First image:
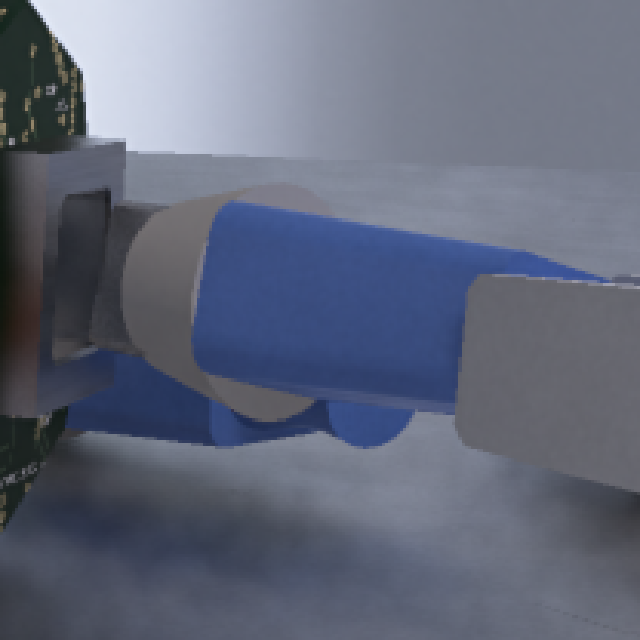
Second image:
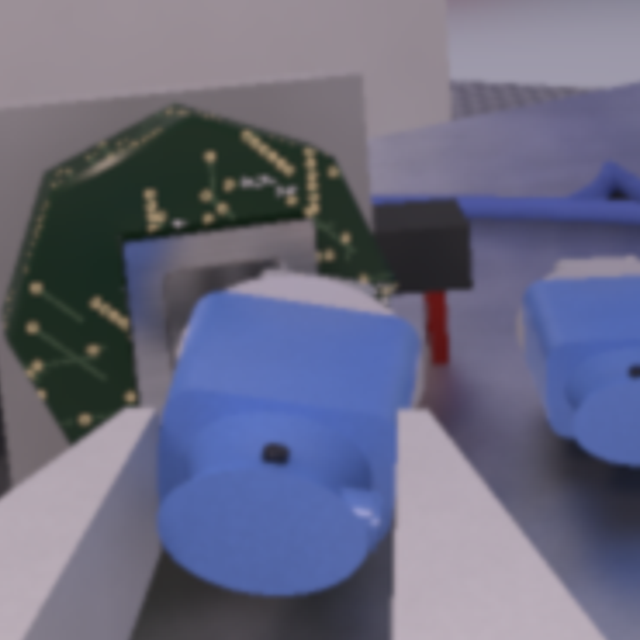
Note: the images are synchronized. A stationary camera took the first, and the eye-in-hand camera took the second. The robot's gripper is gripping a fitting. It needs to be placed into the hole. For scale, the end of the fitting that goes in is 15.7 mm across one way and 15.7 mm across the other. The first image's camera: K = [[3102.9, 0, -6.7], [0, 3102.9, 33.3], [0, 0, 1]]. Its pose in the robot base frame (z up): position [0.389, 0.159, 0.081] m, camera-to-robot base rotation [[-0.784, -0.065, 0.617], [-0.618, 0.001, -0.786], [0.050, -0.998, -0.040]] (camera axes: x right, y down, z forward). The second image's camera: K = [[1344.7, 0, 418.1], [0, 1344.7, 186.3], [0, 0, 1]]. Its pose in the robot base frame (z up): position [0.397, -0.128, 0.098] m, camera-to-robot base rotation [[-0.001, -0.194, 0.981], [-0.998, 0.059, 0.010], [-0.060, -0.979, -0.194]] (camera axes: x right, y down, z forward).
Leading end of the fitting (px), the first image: (139, 281)
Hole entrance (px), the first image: (82, 274)
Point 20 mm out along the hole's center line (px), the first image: (271, 291)
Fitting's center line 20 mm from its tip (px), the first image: (299, 305)
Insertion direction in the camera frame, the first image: [-0.94, -0.06, 0.33]
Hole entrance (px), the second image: (228, 323)
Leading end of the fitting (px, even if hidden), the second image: (311, 327)
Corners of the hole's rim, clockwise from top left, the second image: (164, 274), (281, 258), (290, 369), (176, 388)
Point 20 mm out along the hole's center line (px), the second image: (259, 364)
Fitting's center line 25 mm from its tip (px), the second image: (296, 389)
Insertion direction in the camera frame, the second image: [-0.32, -0.17, 0.93]
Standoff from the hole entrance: 2.9 mm
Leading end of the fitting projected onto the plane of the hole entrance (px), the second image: (306, 322)
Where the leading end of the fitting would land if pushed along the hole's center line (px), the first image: (113, 279)
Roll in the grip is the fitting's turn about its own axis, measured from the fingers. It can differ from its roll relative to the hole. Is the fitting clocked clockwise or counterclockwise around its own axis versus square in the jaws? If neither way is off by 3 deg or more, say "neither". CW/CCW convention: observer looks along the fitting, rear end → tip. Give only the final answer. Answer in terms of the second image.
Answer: Clockwise
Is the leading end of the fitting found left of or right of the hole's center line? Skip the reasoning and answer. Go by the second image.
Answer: Right
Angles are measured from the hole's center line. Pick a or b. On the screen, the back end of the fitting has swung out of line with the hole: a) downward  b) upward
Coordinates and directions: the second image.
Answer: a
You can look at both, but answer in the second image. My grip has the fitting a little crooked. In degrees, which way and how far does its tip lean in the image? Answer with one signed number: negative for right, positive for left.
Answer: -18°
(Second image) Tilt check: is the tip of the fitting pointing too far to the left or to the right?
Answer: right
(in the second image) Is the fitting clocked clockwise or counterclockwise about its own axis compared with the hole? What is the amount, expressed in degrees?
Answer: 12 deg clockwise
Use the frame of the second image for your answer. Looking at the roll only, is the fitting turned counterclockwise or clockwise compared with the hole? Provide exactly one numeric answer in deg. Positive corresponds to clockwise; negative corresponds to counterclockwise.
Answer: 12
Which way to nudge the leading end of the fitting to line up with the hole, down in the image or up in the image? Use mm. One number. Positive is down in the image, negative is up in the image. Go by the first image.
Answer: -0.3
